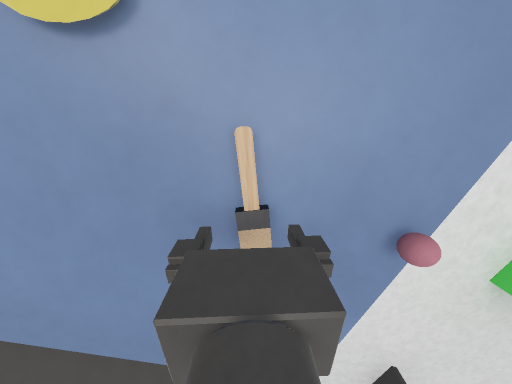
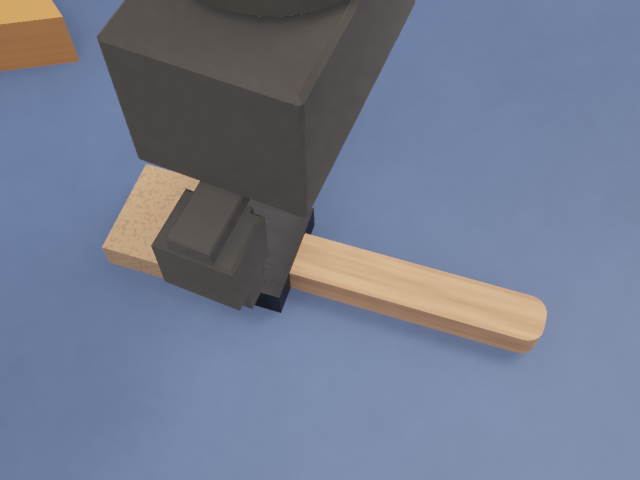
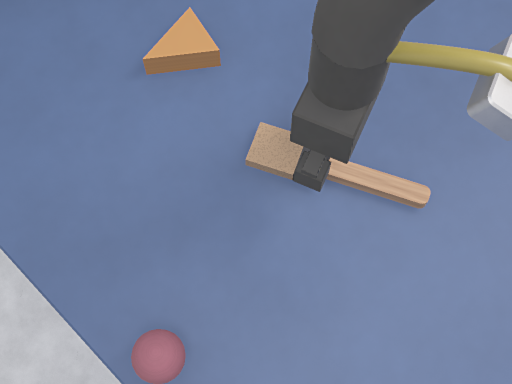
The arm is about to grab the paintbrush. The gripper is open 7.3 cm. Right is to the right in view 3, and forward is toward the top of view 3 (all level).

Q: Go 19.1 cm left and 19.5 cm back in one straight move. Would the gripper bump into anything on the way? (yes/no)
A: no
